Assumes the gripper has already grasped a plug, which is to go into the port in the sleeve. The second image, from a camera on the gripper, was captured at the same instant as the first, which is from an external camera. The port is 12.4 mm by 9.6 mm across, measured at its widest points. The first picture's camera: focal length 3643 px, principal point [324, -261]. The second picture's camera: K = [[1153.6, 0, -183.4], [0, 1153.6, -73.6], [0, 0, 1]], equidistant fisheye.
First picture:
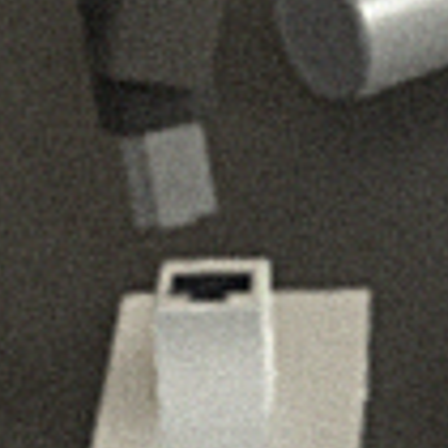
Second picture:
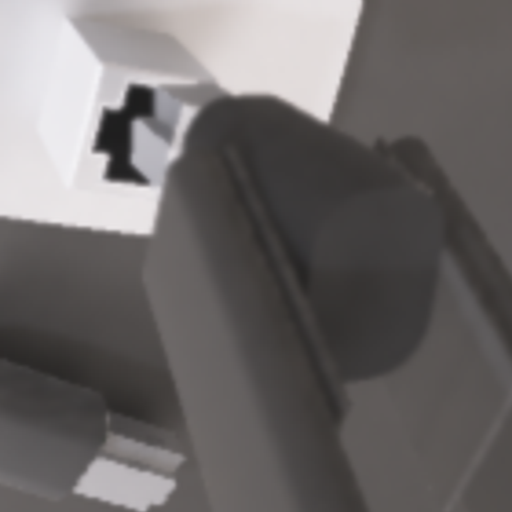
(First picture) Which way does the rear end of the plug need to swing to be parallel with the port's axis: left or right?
right
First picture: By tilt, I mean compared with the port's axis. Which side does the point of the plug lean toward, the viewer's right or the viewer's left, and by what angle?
The viewer's right, 6°
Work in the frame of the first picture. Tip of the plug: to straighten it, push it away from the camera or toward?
Away
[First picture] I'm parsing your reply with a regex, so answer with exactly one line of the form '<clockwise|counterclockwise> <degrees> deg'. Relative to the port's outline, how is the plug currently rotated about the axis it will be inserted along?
counterclockwise 10 deg
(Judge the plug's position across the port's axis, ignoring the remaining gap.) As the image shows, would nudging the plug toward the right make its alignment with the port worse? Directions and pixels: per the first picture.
No
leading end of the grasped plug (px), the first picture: [174, 211]
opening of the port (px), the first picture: [211, 283]
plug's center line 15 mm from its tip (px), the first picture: [157, 115]
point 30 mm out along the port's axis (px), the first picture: [199, 94]
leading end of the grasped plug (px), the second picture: [181, 136]
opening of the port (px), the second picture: [144, 136]
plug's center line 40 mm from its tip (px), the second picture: [365, 281]
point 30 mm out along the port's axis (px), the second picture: [227, 254]
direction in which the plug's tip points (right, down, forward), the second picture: [-0.06, -0.10, 0.99]
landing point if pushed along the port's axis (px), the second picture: [151, 98]
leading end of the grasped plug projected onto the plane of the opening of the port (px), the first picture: [179, 285]
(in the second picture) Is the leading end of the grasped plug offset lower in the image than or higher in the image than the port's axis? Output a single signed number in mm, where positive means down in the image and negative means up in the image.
-5
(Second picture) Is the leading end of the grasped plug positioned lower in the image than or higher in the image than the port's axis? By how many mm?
higher, 5 mm
